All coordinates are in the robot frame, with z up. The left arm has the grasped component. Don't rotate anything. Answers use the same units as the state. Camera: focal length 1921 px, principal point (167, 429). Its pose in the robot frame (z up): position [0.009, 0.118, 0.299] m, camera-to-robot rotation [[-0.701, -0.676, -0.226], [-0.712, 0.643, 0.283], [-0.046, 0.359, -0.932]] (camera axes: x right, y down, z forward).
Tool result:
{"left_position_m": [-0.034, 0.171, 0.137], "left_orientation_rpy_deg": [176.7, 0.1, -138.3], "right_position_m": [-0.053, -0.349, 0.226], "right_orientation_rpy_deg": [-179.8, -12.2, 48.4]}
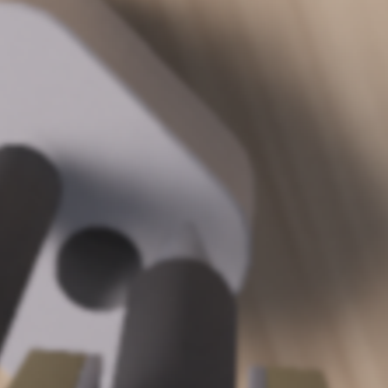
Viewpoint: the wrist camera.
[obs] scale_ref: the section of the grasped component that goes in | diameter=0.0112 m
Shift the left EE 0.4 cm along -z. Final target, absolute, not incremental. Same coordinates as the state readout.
[-0.034, 0.171, 0.133]

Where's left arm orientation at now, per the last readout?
[176.7, 0.1, -138.3]
